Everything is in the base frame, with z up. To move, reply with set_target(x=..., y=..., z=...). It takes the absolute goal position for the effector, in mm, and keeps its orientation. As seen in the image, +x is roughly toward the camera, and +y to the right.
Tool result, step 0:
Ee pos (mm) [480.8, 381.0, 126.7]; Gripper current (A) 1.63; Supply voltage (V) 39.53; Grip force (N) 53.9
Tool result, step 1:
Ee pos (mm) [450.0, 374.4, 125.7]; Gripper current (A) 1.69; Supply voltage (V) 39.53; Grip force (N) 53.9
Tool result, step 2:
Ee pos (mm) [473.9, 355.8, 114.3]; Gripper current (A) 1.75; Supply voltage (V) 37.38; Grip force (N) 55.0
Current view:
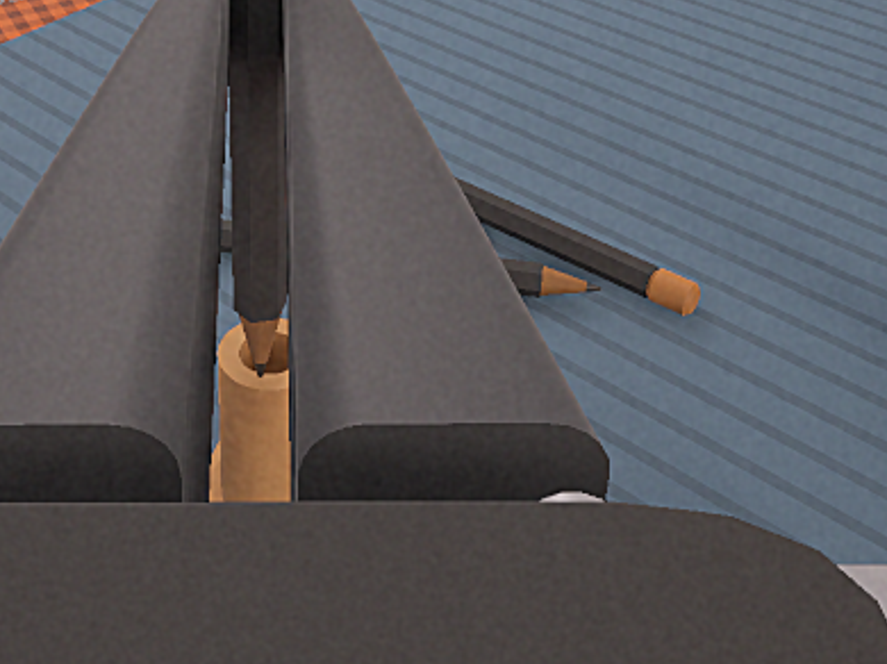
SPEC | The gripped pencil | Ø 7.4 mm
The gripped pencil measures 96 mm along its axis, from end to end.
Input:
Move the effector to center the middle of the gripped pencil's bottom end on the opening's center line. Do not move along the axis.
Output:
set_target(x=469.2, y=357.3, z=114.3)

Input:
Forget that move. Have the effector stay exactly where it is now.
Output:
set_target(x=473.9, y=355.8, z=114.3)

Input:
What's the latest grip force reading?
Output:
55.0 N

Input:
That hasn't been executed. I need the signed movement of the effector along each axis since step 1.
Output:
[23.9, -18.6, -11.4]
